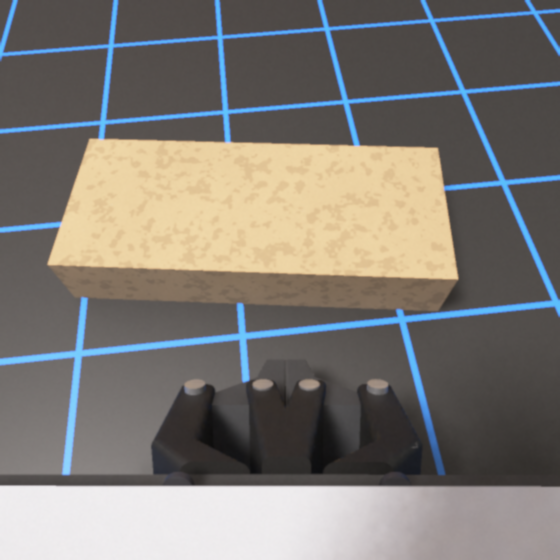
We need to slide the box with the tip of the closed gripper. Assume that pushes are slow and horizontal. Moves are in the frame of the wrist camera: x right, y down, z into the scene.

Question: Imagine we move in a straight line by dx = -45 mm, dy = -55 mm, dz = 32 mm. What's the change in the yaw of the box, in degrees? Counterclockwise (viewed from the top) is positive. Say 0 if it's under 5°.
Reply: -30

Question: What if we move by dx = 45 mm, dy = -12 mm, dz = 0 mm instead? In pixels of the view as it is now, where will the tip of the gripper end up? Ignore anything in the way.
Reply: (452, 348)

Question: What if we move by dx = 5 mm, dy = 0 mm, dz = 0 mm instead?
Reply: (305, 394)
